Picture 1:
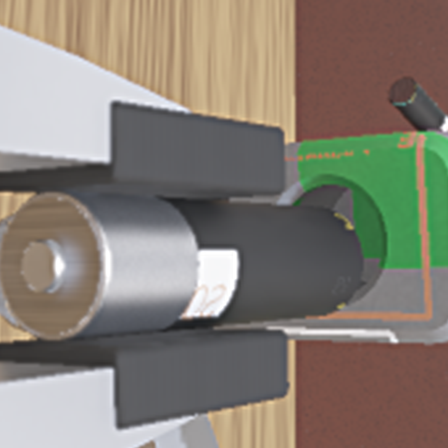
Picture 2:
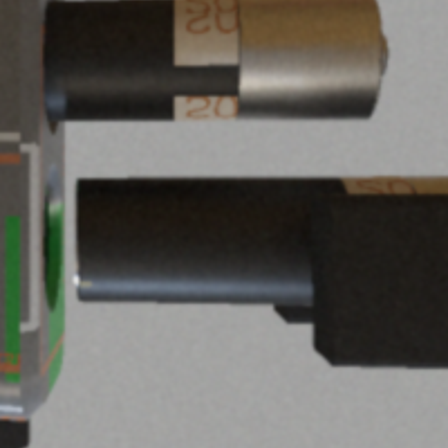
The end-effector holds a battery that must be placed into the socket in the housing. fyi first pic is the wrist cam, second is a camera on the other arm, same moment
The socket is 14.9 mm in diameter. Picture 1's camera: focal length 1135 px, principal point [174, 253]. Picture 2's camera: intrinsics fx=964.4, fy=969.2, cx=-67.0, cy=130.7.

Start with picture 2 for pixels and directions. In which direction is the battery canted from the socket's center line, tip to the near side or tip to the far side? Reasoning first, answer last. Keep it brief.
If it were straight, the battery would be seen about 84° from end-on
It's seen about 89° from end-on
Its tail end leans 89 - 84 = 5° to the far side, so its tip points to the near side
Final answer: near side

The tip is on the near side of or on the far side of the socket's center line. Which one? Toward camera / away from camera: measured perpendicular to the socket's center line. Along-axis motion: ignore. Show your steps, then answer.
Picture 2: tip at [75, 239], socket at [53, 237]
Picture 1: tip at [315, 261], socket at [325, 241]
Let g be the gap along the axis, d the offset away from picture 2's camera, and s the offset downward in picture 2
s ≈ 0.1 mm
In picture 2 it looks 2.6 mm out along the axis: 0.99 g + 0.13 d = 2.6
In picture 1 it looks 2.3 mm across the axis (down is positive): -0.97 d + 0.24 s = 2.3
Solving: g = 2.9 mm, d = -2.3 mm
Final answer: near side
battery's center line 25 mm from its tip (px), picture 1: [203, 263]
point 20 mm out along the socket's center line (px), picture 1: [244, 256]
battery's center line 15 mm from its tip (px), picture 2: [208, 240]
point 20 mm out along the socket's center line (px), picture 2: [228, 242]
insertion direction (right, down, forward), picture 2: [-0.97, 0.00, 0.25]
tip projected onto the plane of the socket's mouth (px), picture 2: [50, 238]
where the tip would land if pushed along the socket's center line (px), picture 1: [325, 259]
